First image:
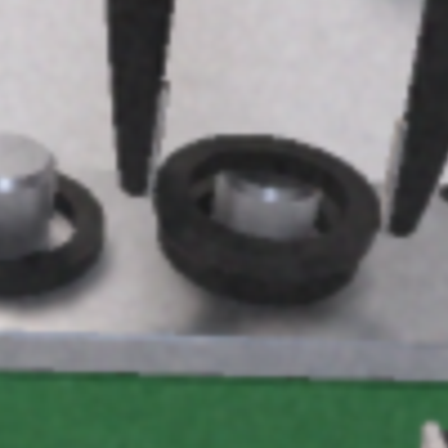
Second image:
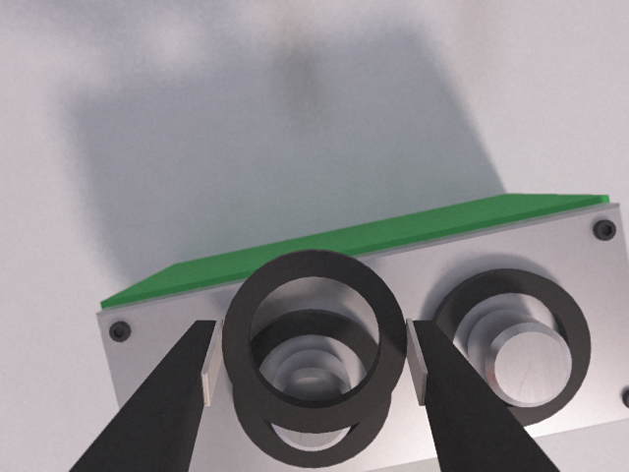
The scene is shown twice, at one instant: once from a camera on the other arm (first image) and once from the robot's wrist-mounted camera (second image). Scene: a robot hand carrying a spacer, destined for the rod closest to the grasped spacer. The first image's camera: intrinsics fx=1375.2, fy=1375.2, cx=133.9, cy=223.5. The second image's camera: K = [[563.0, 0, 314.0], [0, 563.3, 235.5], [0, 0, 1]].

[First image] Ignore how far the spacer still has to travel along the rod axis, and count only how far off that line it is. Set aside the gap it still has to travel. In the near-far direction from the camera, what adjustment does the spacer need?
Move it farther from the camera.
